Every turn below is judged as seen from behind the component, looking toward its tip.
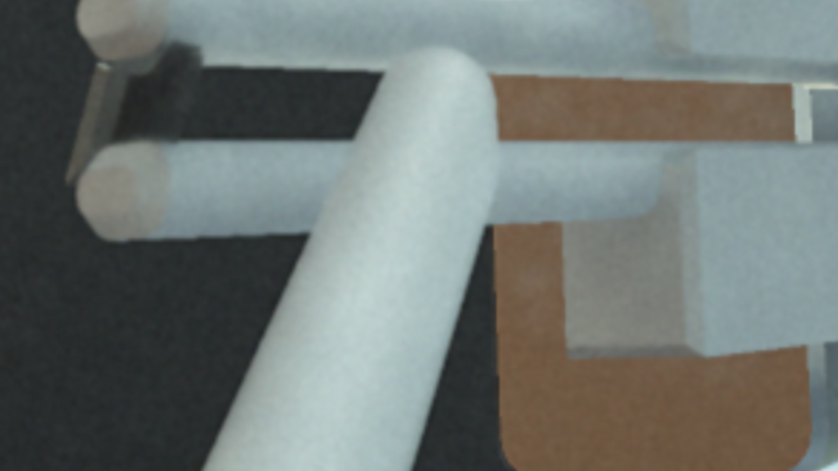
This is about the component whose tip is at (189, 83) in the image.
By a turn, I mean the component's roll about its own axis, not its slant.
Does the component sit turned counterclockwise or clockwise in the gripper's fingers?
counterclockwise
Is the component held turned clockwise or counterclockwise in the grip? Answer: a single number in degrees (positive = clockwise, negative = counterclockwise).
-14
